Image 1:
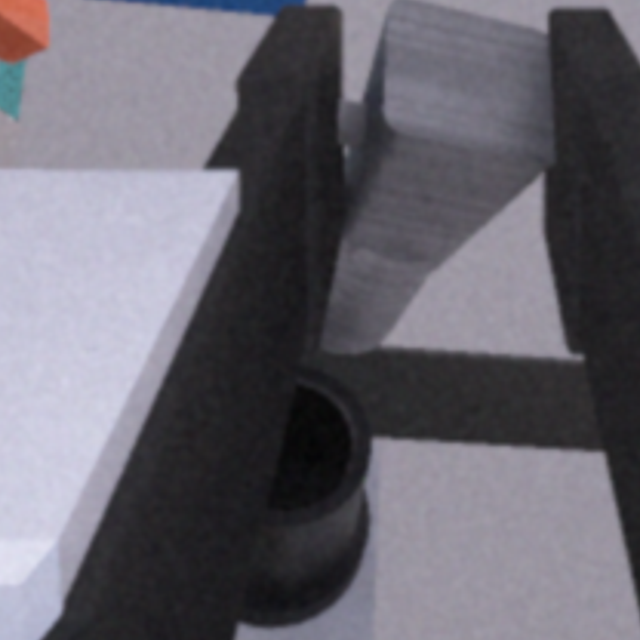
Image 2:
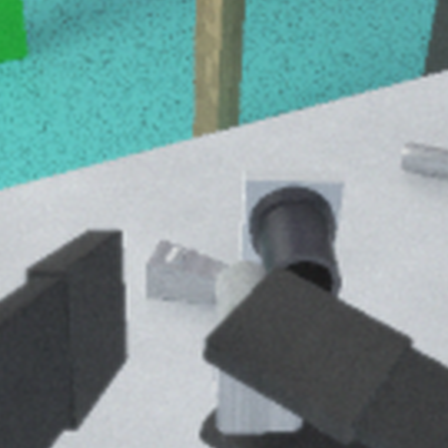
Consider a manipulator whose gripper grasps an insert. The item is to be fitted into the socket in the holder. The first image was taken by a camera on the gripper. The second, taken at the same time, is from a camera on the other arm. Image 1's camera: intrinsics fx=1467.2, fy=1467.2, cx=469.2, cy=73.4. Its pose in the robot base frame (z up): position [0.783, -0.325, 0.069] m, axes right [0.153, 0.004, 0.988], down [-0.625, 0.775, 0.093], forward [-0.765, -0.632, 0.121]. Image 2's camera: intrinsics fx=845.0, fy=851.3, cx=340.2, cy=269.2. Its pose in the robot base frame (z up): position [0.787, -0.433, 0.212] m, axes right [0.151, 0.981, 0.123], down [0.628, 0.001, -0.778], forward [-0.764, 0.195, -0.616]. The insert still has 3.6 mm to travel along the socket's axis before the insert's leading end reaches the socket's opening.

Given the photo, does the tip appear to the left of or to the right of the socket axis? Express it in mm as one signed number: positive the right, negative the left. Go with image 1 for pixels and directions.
3.5

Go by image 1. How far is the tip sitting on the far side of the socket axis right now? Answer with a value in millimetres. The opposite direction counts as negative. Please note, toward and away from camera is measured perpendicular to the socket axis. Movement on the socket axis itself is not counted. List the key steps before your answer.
Image 1: tip at (335, 311), socket at (285, 441)
Image 2: tip at (244, 281), socket at (303, 286)
Let g be the gap along the axis, d the offset away from image 1's camera, and s the offset to the right in image 1
s ≈ 3.5 mm
In image 1 it looks 16.0 mm out along the axis: 0.42 g + 0.91 d - 0.02 s = 16.0
In image 2 it looks -3.8 mm out along the axis: 0.65 g - 0.23 d - 0.72 s = -3.8
Solving: g = 3.7 mm, d = 16.0 mm
Final answer: 16.0

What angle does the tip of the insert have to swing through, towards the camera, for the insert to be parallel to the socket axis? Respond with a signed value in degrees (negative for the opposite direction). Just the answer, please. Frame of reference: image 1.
-1

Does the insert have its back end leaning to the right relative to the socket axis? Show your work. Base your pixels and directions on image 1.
Tip at (335, 311)
30 mm back along its center line: (414, 177)
If it were straight, that would be at (358, 169)
The difference has a component of 56.7 px to the right
At about 9.36 px/mm, that's 56.7 / 9.36 = 6.1 mm
Its back end leans asin(6.1 / 30) = 12° that way, so its tip points to the left
Final answer: Yes
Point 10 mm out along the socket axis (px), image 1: (290, 403)
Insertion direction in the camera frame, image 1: [-0.15, 0.63, 0.77]
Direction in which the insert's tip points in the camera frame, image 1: [-0.35, 0.59, 0.72]
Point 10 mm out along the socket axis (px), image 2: (307, 312)
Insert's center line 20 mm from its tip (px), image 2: (250, 322)
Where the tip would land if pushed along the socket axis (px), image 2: (243, 272)
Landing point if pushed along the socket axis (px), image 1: (333, 325)

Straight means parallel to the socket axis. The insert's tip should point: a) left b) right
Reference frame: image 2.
b

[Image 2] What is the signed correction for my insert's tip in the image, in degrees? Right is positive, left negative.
2°
